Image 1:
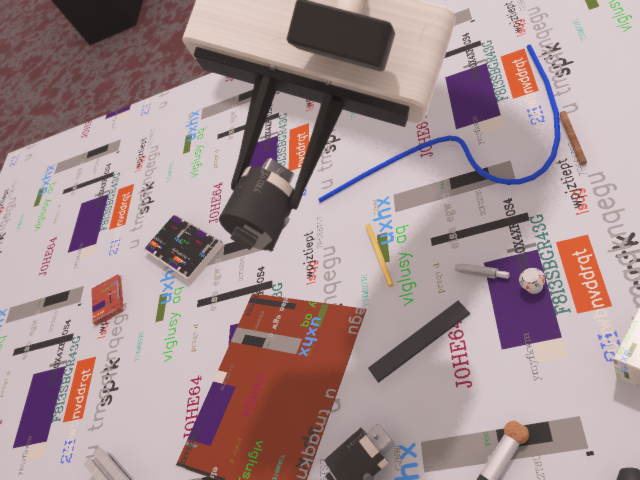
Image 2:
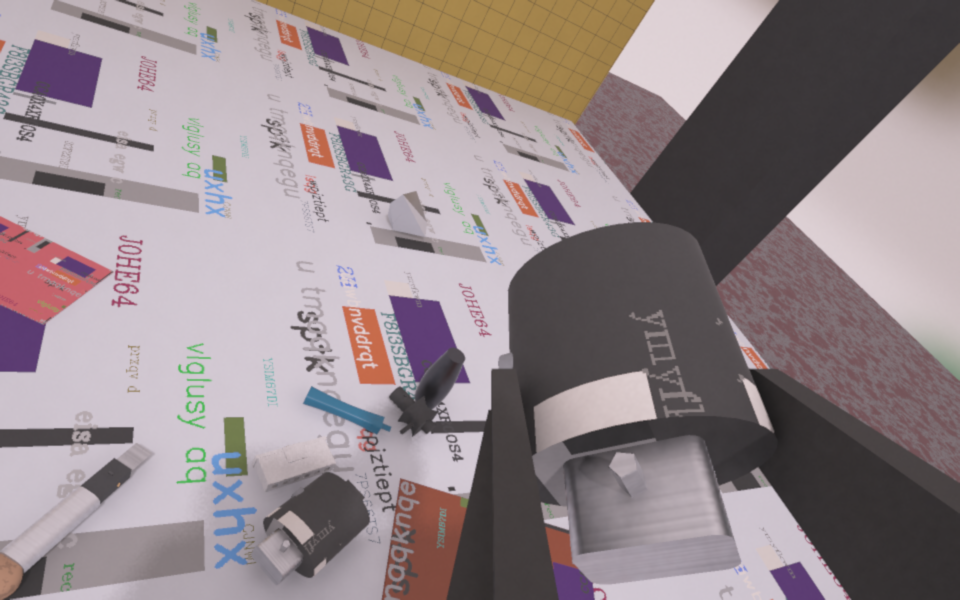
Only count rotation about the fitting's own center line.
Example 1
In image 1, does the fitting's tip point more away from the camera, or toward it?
toward

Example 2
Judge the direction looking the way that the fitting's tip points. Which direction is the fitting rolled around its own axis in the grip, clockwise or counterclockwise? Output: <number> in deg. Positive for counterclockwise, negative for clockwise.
25
